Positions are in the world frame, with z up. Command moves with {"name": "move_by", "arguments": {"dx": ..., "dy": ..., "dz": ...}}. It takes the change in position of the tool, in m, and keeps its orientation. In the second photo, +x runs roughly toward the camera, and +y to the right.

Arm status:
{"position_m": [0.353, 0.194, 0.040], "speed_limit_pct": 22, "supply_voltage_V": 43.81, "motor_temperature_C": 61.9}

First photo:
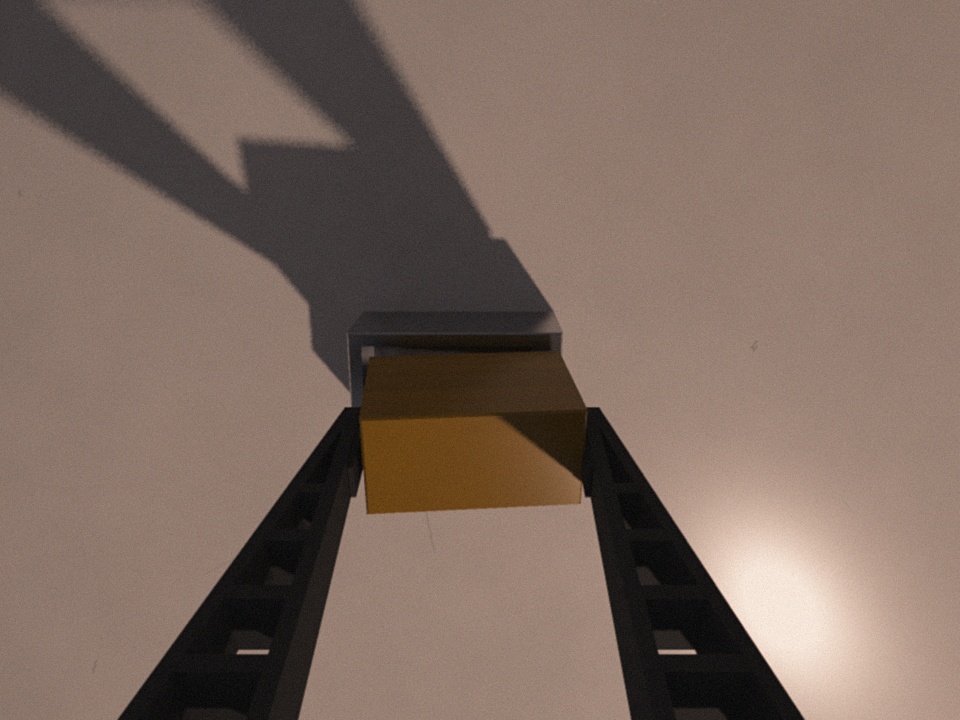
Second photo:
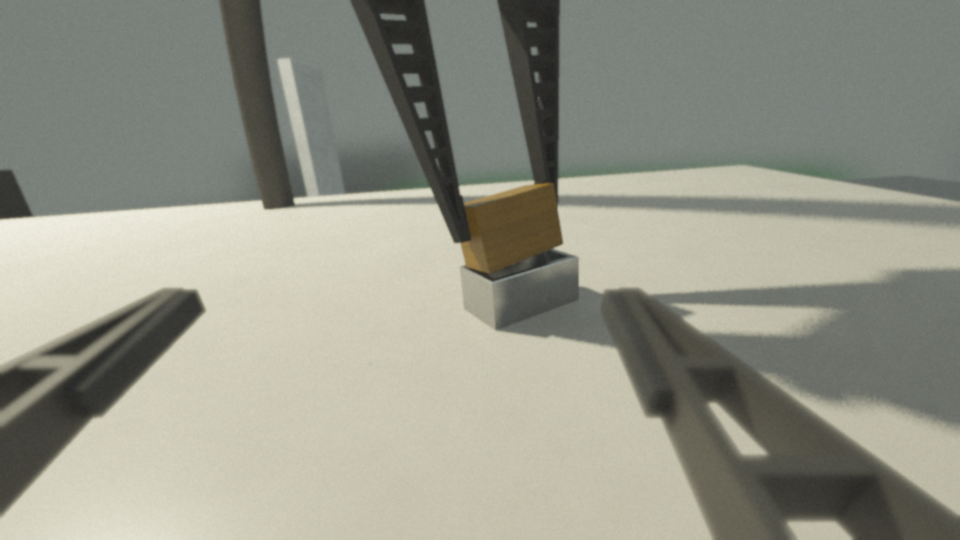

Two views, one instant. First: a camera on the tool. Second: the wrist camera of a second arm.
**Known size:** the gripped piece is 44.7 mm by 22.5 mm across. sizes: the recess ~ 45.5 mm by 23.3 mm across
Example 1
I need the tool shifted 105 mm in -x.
{"name": "move_by", "arguments": {"dx": -0.105, "dy": 0.000, "dz": 0.000}}
